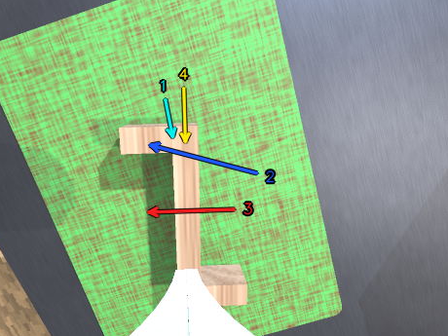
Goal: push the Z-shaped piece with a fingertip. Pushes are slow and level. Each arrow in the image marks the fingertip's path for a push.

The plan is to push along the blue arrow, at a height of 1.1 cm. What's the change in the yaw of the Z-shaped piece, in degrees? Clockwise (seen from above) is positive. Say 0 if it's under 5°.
-24
